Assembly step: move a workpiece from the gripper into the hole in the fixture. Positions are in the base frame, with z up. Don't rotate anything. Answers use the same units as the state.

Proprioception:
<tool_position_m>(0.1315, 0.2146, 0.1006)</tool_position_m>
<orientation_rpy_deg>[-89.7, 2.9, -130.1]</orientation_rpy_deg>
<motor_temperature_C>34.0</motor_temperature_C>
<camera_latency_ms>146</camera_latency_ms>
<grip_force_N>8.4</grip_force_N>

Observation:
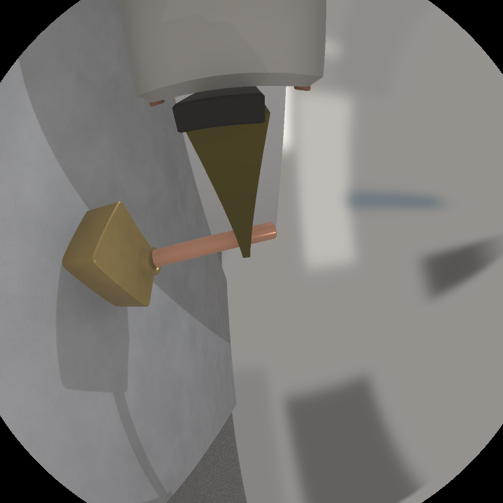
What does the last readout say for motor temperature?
34.0 C
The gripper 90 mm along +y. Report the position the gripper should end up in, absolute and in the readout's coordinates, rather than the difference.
(0.1315, 0.3046, 0.1006)
